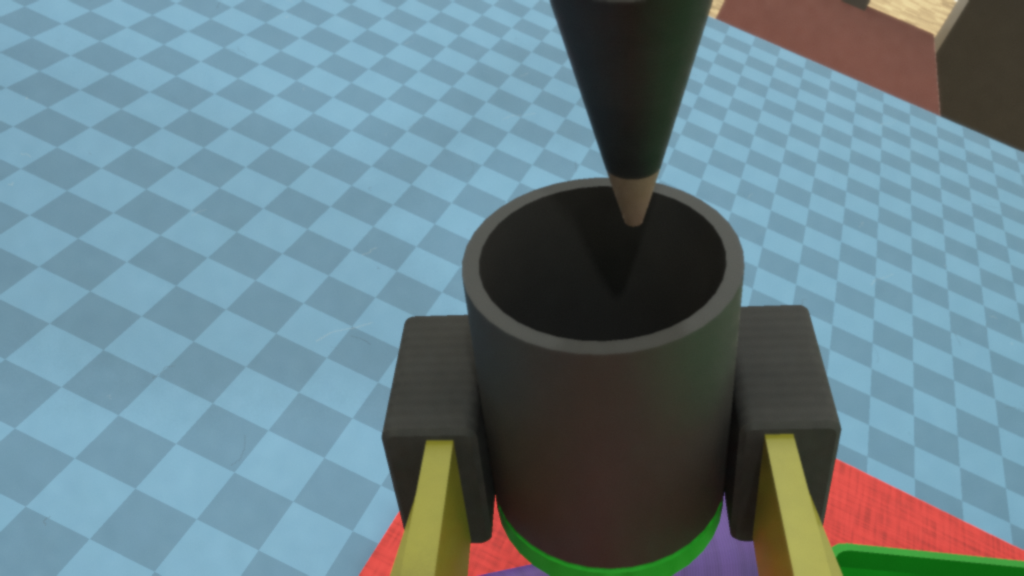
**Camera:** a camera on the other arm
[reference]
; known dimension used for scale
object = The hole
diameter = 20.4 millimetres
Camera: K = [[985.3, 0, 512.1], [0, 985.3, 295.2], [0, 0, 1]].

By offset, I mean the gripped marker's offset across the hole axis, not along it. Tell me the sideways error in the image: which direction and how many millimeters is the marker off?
Right, 2.8 mm
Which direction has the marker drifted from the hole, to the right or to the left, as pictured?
It has drifted to the right.
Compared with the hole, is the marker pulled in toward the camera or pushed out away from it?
Pushed out
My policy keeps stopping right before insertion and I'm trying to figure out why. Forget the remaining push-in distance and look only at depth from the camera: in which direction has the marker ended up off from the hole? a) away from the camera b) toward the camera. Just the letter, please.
a
